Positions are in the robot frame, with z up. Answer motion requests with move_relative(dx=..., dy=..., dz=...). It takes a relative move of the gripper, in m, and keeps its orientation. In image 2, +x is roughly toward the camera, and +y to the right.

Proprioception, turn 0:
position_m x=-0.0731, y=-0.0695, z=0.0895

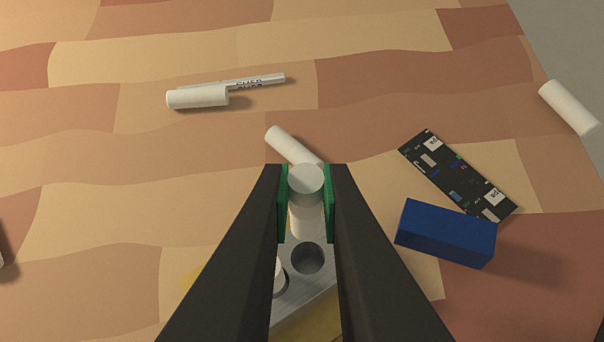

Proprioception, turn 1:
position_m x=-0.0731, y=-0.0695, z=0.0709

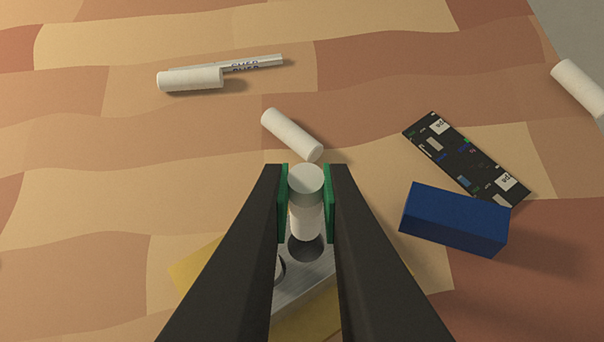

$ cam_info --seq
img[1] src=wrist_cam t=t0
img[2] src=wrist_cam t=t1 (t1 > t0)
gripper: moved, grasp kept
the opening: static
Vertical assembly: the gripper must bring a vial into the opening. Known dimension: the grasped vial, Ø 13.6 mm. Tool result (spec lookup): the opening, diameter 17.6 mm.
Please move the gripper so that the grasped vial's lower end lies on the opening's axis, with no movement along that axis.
move_relative(dx=0.0038, dy=-0.0004, dz=0.0000)
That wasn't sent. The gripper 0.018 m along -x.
move_relative(dx=-0.0180, dy=0.0000, dz=0.0000)
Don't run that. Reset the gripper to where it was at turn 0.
move_relative(dx=0.0000, dy=0.0000, dz=0.0186)
